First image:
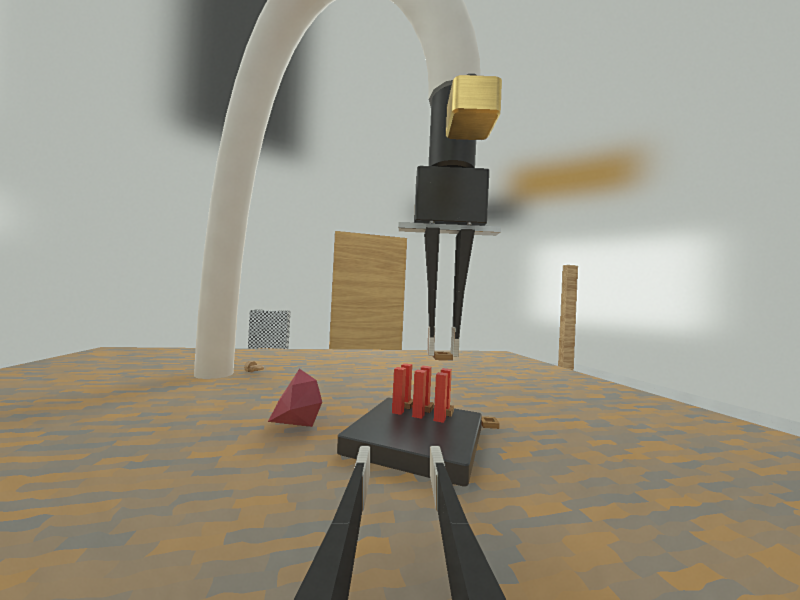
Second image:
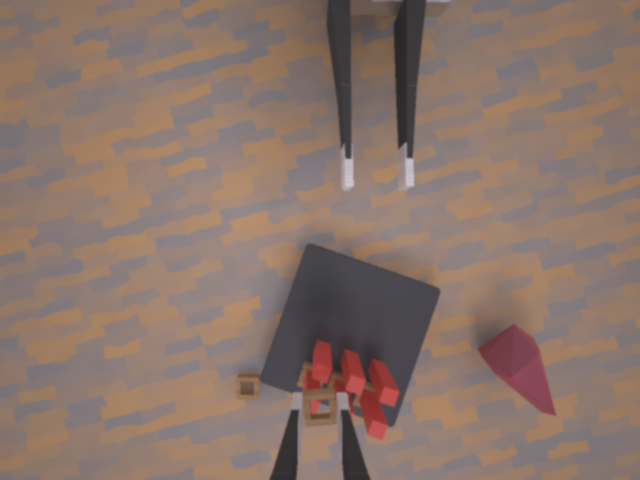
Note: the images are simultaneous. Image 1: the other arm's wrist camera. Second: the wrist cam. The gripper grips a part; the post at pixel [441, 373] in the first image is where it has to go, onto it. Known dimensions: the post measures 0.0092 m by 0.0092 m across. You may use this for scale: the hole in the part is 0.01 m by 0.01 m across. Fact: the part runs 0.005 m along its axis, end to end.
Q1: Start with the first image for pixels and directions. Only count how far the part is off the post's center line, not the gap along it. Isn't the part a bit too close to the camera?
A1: No
